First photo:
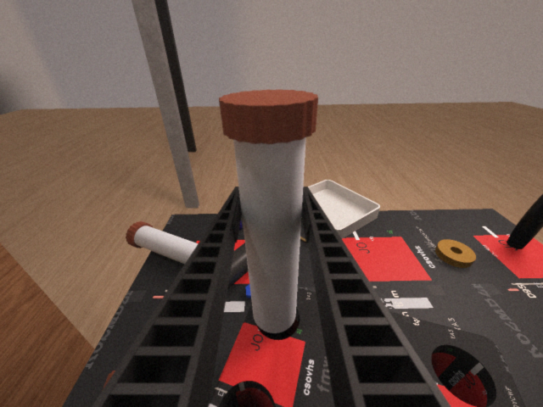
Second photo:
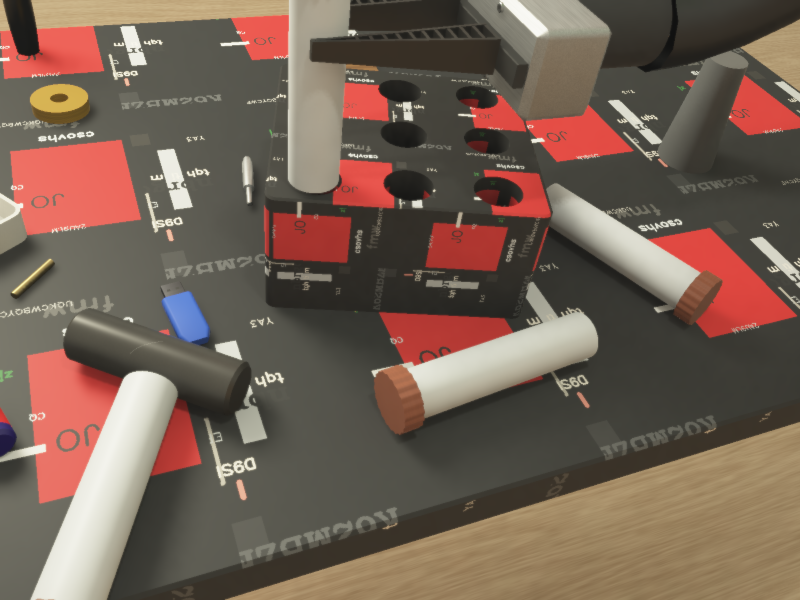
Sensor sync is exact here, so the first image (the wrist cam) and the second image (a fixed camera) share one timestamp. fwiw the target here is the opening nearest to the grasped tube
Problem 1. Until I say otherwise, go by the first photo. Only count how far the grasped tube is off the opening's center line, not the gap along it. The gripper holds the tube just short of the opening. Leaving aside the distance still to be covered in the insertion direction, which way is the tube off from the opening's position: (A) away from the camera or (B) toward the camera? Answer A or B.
A
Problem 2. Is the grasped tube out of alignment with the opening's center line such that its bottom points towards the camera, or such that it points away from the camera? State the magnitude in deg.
1° towards
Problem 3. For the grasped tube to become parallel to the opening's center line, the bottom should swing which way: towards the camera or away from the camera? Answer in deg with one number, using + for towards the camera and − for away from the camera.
-1
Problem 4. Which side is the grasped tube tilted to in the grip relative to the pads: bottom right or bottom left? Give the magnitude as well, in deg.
1° right
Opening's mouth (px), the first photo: (277, 317)
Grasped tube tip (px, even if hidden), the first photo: (274, 312)
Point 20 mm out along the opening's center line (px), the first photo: (277, 299)
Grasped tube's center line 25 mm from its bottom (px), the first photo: (273, 288)
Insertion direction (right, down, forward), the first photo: [0.01, 0.83, 0.56]
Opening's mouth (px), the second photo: (316, 178)
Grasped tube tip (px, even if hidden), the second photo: (313, 178)
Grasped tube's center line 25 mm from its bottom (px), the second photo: (314, 140)
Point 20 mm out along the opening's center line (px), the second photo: (317, 148)
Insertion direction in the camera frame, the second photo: [-0.12, 0.71, 0.69]
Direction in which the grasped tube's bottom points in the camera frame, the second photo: [-0.11, 0.70, 0.71]
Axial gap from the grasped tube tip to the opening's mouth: 1.8 mm
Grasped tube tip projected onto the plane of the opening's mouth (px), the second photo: (313, 181)
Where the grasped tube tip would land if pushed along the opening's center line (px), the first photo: (274, 314)
